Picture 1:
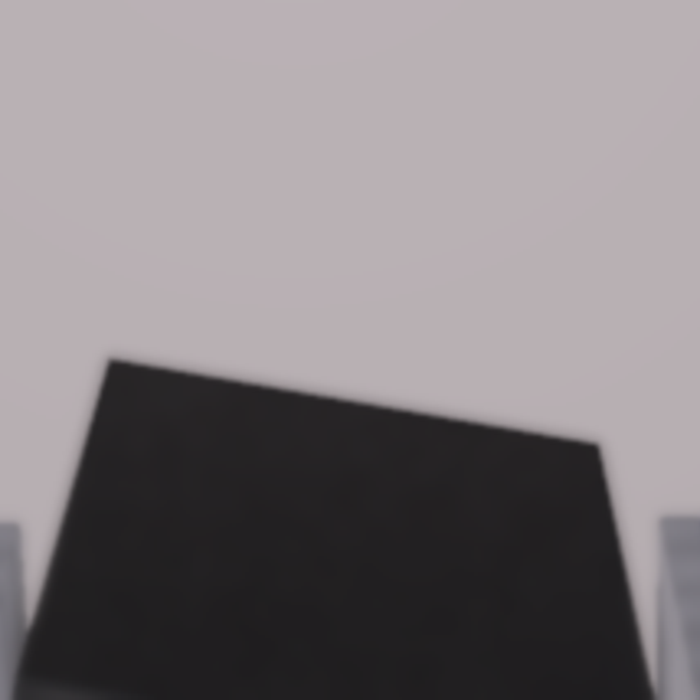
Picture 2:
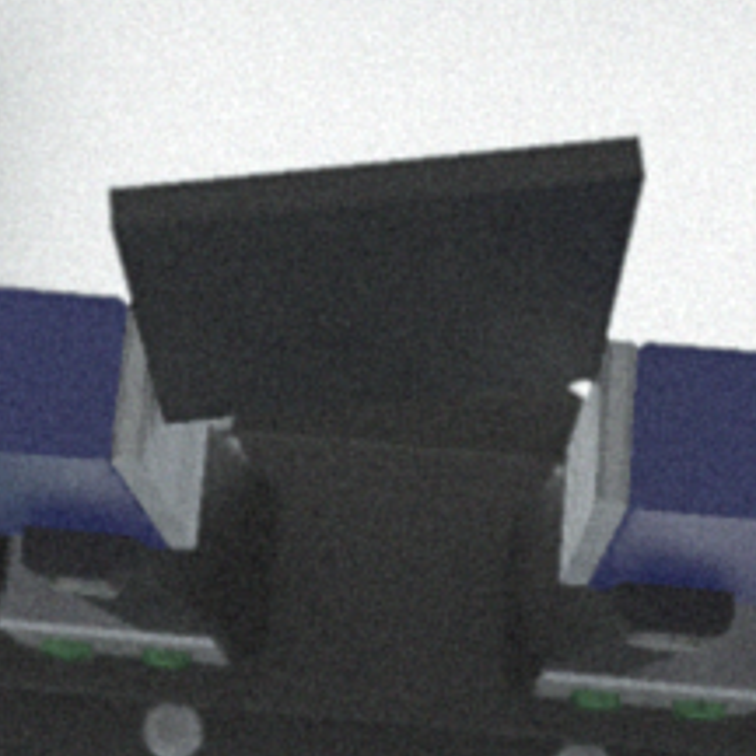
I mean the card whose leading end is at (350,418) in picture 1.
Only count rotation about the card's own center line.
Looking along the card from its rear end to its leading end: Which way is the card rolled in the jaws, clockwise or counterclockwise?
clockwise

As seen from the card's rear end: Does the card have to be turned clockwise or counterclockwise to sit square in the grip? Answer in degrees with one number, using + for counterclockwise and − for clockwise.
11
